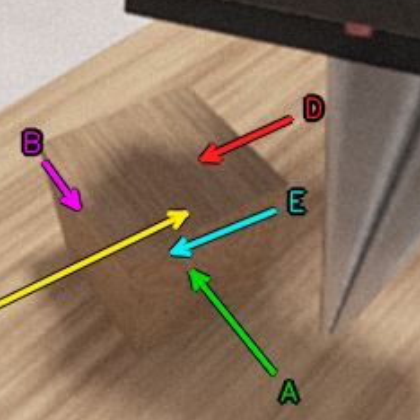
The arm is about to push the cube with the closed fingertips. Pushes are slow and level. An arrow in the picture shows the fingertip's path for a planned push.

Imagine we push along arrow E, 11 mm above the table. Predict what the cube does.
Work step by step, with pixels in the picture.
The push goes from (274, 211) to (173, 252).
In the picture, it goes mostly left.
The center of mass is at (161, 224). Projected to the push's height, it's at (161, 256).
The push's line passes through the center of mass.
Pushing left, through the center of mass, slides it with almost no turn.
Answer: It slides along with almost no turn.
